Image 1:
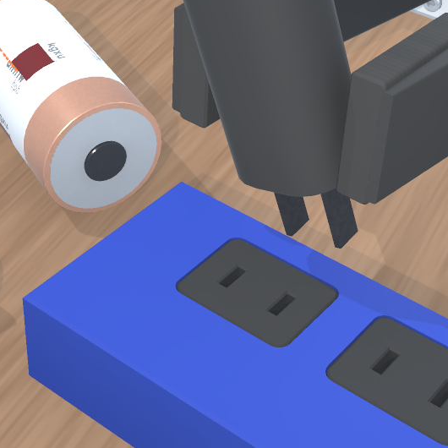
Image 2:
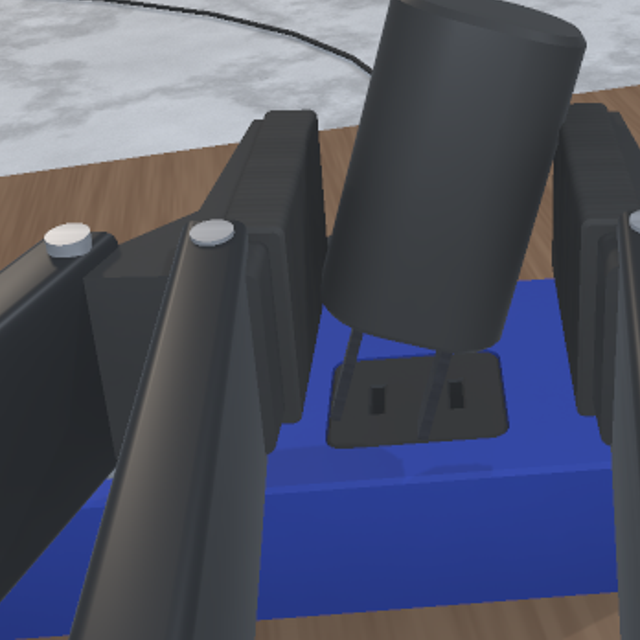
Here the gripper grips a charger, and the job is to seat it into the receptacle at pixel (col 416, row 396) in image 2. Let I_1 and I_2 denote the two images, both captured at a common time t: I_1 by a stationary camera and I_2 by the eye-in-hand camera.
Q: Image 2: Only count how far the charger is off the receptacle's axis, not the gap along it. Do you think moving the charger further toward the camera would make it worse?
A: Yes
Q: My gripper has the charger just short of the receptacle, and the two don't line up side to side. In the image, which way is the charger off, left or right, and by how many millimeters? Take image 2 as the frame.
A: Left, 6.0 mm
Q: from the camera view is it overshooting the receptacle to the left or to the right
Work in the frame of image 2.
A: to the left
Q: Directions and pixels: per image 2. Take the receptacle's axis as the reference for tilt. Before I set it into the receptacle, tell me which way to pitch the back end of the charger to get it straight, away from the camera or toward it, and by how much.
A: Toward the camera by 6°
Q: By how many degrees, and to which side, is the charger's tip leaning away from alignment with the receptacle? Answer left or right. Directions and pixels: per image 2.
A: 18 degrees, left
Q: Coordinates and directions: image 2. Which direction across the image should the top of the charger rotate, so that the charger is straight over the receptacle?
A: Left
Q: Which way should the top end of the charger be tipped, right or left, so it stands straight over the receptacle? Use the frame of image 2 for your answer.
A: It should be tipped left.
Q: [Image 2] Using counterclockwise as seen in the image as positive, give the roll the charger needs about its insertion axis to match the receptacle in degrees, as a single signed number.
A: 2
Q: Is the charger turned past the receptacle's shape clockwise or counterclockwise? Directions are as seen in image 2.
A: clockwise
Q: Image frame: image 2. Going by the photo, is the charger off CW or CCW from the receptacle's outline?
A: It's off 2° CW.
